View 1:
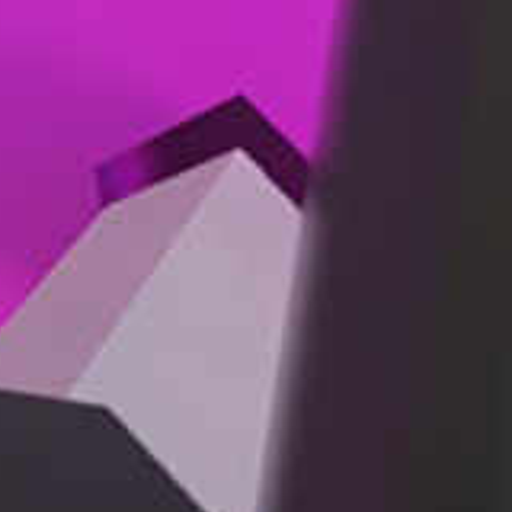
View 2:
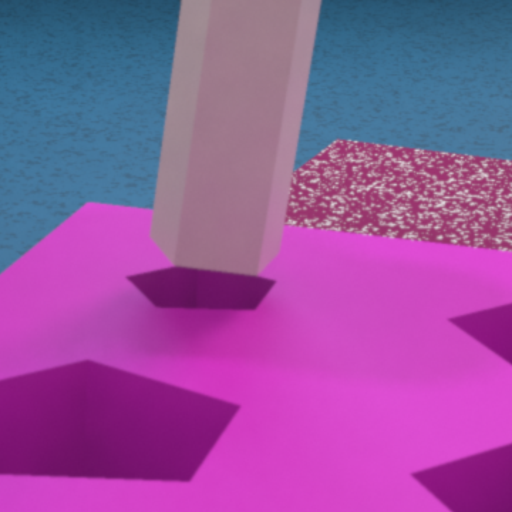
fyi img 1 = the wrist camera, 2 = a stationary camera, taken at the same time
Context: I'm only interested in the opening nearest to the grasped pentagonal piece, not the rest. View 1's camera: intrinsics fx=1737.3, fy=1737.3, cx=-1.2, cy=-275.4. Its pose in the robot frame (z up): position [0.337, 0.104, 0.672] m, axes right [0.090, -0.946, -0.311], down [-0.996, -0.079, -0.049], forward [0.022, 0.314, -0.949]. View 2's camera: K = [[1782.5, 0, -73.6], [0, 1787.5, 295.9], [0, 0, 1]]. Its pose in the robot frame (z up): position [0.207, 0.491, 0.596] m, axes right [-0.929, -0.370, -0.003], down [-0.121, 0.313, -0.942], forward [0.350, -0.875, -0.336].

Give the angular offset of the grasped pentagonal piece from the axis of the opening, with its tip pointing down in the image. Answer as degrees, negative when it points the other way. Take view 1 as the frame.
-5
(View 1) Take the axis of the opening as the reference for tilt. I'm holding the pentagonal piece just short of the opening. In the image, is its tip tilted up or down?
Up
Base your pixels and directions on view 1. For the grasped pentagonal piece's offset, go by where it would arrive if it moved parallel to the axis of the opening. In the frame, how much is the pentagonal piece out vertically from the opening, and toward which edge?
2 mm, toward the bottom edge
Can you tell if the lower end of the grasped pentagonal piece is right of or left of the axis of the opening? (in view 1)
right
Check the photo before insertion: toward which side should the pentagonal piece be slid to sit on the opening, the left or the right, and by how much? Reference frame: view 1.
The left, 1 mm
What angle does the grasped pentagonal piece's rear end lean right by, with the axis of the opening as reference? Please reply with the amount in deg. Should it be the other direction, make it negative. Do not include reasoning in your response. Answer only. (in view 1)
-1
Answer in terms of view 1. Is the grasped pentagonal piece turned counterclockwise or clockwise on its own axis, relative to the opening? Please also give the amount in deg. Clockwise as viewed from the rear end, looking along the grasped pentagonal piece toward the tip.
2 degrees clockwise
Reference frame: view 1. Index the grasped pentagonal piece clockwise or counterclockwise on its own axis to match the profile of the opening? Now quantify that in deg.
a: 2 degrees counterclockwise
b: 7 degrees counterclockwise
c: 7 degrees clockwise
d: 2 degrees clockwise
a
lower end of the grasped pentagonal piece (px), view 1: (221, 275)
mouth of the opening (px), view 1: (223, 239)
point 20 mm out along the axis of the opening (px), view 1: (187, 283)
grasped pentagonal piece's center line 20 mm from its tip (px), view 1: (180, 344)
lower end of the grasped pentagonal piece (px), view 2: (214, 251)
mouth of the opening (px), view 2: (202, 286)
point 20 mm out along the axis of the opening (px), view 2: (206, 196)
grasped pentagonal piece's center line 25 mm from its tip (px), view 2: (231, 137)
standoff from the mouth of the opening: 8 mm
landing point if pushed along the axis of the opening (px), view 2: (212, 286)
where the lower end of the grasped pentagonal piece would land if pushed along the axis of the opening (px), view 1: (233, 258)
